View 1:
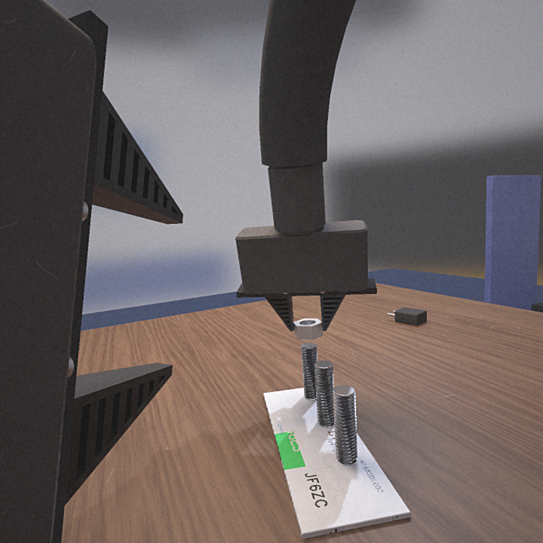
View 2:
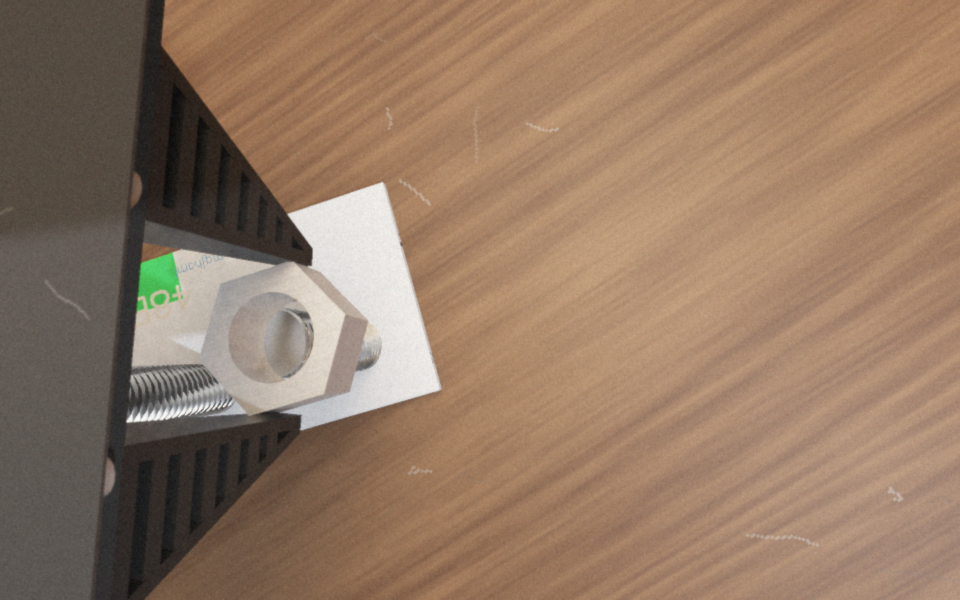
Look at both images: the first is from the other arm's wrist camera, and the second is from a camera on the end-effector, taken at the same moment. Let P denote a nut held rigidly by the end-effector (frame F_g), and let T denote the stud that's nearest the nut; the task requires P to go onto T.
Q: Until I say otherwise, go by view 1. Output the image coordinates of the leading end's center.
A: (308, 335)

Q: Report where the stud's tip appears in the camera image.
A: (309, 345)

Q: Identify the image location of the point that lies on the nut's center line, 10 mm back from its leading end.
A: (307, 325)

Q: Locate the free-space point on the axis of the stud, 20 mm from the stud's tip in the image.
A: (307, 325)

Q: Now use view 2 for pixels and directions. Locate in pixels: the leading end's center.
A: (302, 341)

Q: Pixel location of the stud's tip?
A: (274, 342)

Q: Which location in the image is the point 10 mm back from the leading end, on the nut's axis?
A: (279, 338)

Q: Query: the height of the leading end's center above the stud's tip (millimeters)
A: 6.7

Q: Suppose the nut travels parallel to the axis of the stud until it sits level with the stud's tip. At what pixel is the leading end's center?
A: (315, 341)

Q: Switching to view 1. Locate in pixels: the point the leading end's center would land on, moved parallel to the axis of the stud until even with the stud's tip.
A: (309, 341)

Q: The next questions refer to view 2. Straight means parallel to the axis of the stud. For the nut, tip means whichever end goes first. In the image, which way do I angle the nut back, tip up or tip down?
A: Tip up

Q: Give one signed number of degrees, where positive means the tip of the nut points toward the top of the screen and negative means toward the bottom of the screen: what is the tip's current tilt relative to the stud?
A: -2

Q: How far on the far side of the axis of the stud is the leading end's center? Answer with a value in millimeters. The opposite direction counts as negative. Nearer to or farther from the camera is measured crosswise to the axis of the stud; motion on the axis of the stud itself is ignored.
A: -9.4

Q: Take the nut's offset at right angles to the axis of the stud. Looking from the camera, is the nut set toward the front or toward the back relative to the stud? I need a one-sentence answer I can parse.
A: It is set toward the front.
